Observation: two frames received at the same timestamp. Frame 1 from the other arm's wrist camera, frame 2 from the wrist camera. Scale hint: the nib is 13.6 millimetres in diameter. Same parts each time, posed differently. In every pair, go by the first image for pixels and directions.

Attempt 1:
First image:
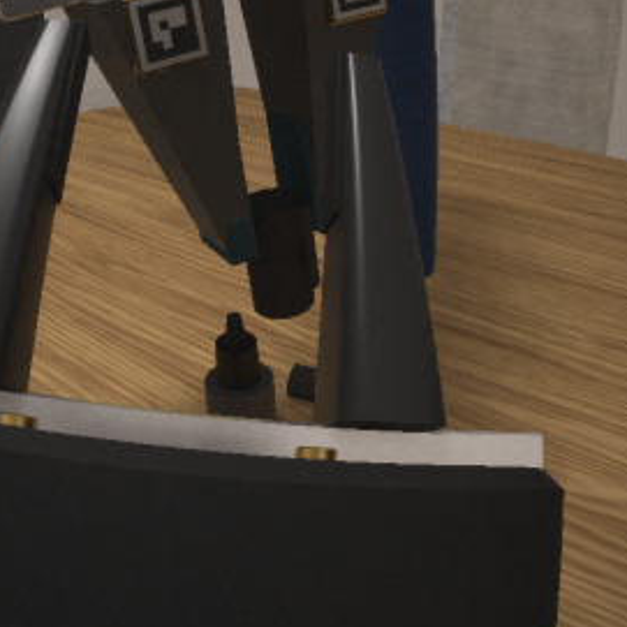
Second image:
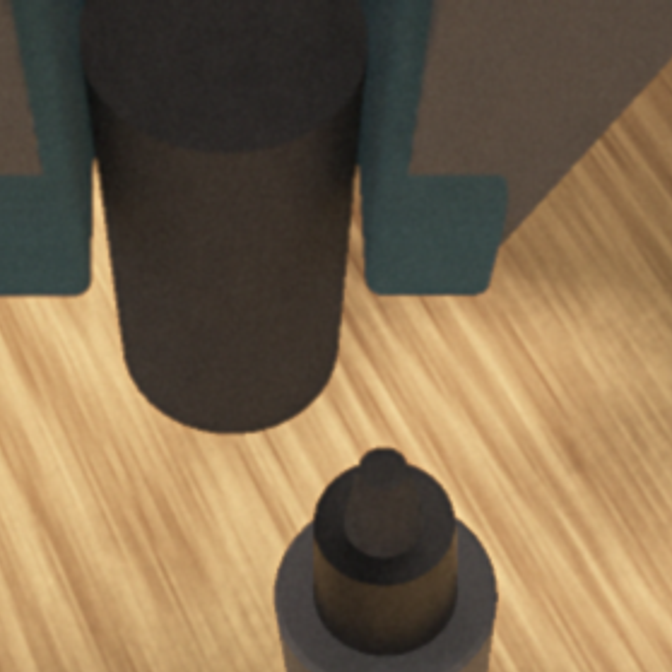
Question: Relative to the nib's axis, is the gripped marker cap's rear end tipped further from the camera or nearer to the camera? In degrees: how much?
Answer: Nearer, 1°
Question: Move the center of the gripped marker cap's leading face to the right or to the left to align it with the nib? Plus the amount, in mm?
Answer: Left, 14.4 mm
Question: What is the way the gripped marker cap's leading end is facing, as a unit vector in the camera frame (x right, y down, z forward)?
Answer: [0.17, 0.91, 0.37]

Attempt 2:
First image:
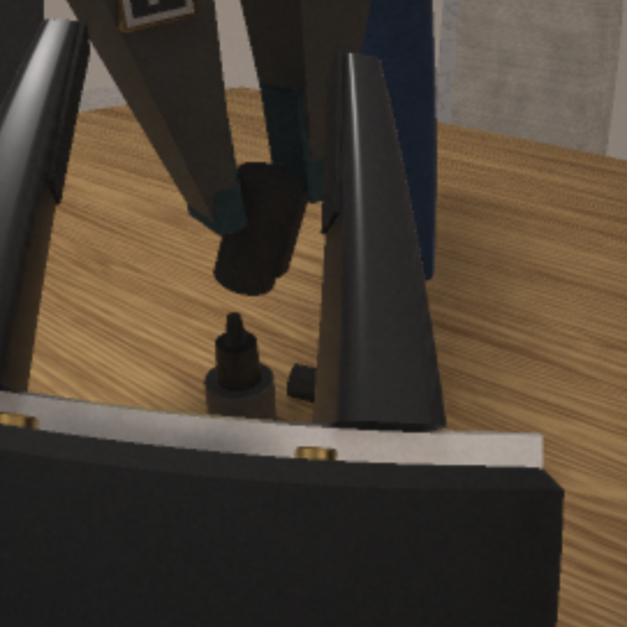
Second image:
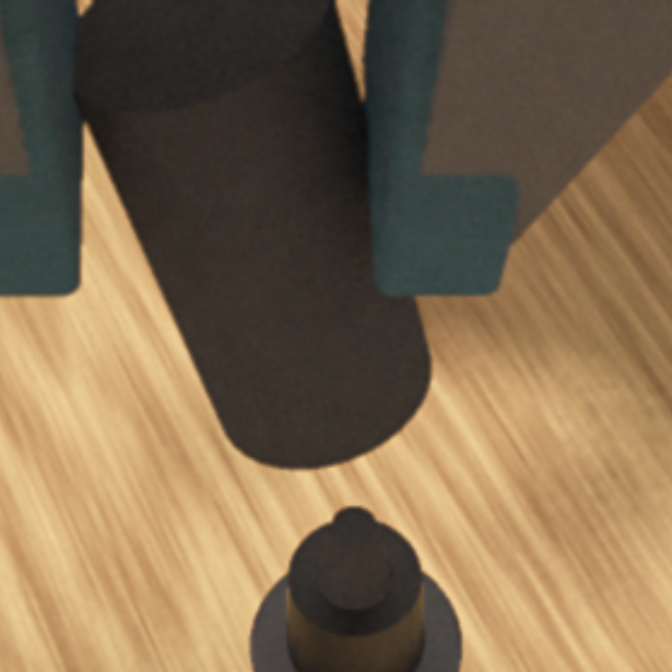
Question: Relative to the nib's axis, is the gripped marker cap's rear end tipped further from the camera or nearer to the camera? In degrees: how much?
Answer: Nearer, 4°
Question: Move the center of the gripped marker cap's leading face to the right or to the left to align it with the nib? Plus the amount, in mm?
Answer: Left, 3.6 mm
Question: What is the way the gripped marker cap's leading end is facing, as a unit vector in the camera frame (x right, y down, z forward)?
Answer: [-0.20, 0.89, 0.41]

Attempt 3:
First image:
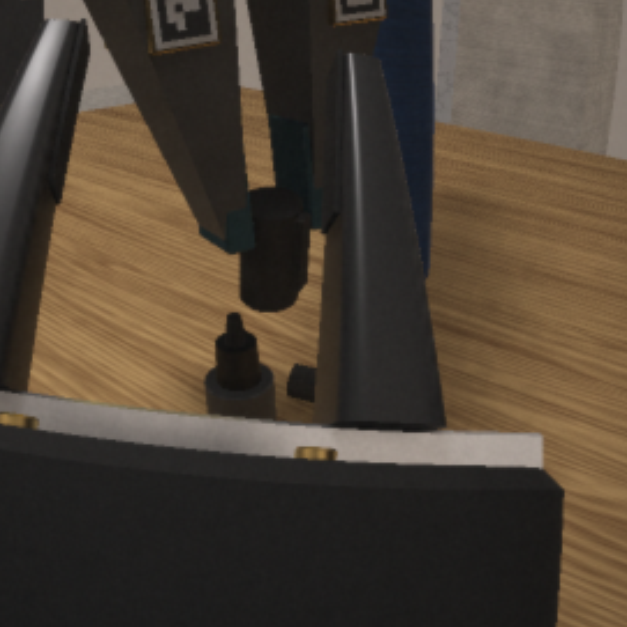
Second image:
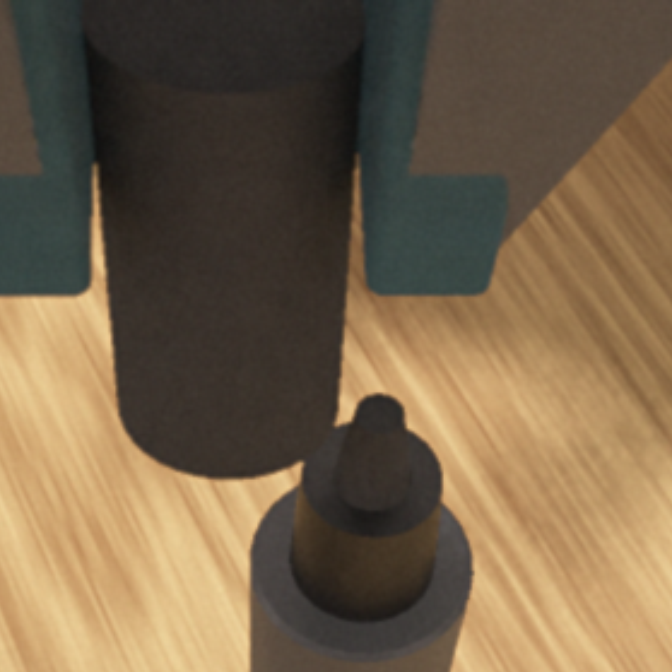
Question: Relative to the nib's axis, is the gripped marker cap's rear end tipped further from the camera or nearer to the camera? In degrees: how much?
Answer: Nearer, 9°
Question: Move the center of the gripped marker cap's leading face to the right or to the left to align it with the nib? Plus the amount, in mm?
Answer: Left, 10.4 mm
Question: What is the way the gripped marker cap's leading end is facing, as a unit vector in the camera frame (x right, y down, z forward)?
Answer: [0.02, 0.87, 0.50]

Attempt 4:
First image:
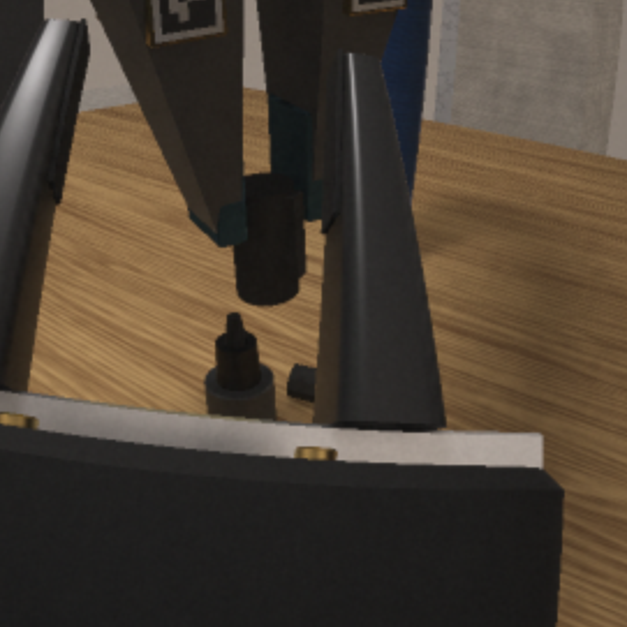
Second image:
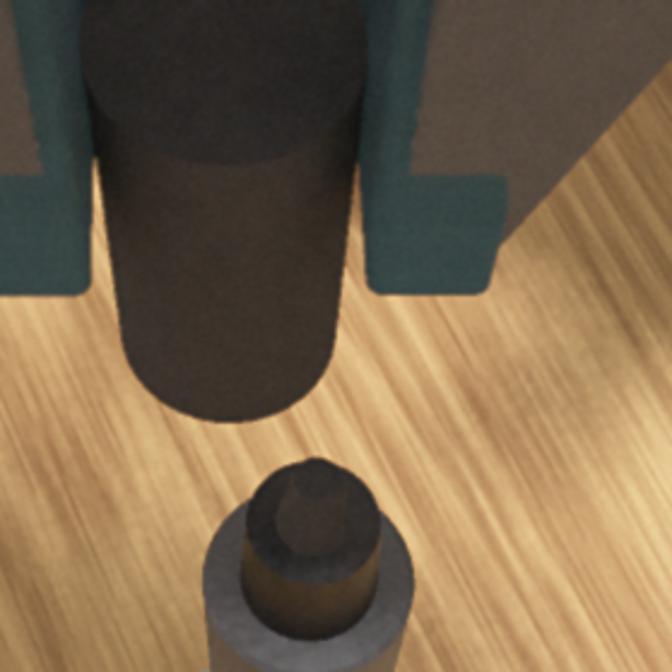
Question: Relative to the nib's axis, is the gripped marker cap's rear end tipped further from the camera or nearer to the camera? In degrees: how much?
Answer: 0°
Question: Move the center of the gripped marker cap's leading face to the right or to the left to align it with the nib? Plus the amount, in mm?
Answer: Left, 10.0 mm
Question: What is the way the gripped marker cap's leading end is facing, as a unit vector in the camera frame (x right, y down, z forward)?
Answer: [0.09, 0.93, 0.36]

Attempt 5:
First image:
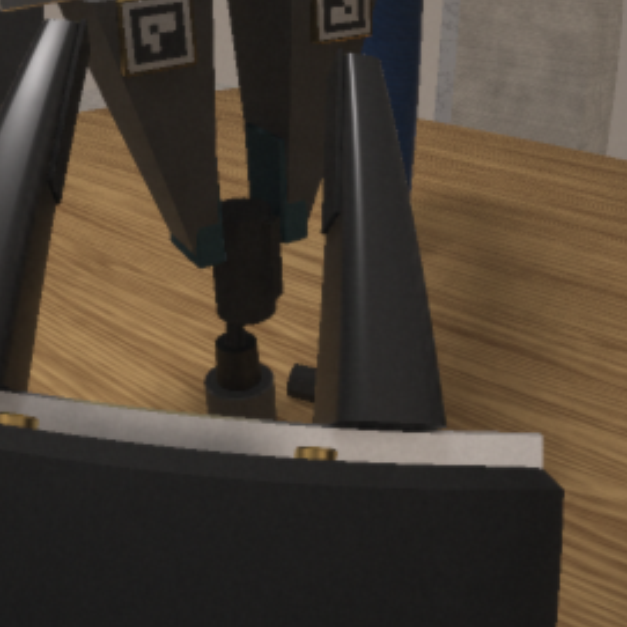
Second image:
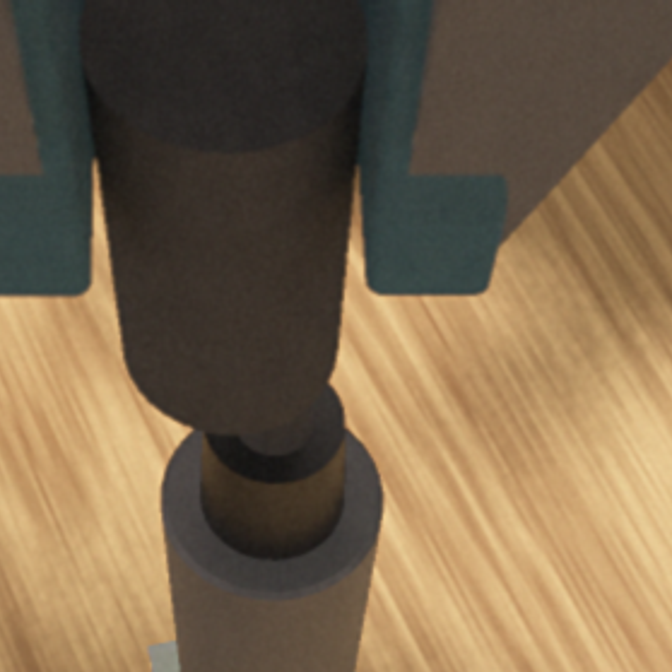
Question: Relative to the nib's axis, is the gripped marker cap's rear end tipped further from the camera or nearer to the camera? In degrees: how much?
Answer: 0°
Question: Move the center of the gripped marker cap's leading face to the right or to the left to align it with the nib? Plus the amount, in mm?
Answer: Left, 3.7 mm
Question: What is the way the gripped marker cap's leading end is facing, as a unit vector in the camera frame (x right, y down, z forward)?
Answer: [0.08, 0.93, 0.36]

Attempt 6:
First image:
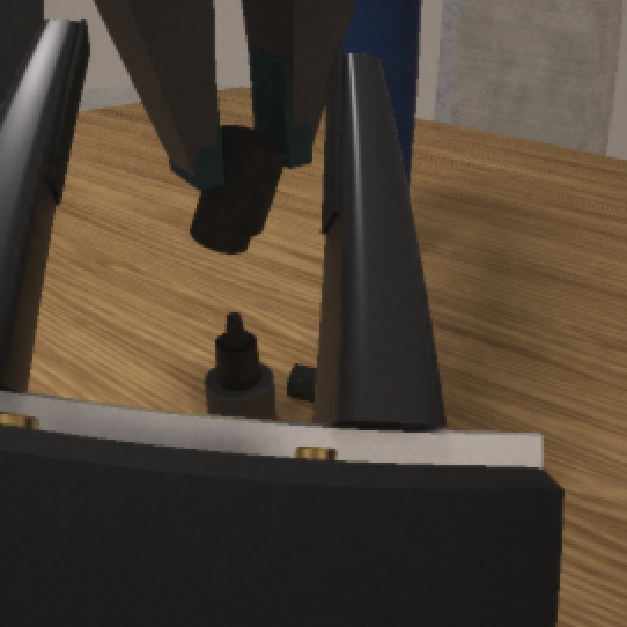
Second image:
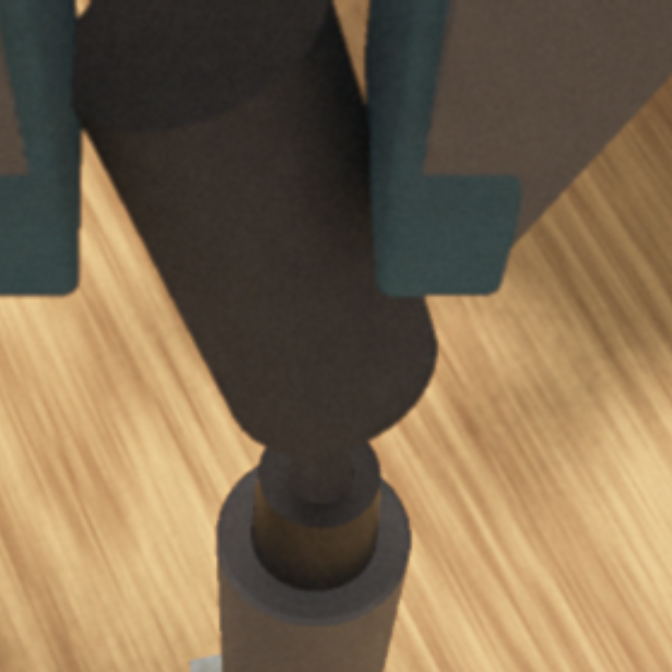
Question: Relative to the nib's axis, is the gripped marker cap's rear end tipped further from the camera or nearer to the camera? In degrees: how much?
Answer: Nearer, 1°
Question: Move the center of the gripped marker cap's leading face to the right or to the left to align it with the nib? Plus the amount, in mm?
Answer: Right, 2.4 mm
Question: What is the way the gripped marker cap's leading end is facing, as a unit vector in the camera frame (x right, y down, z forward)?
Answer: [-0.27, 0.90, 0.34]
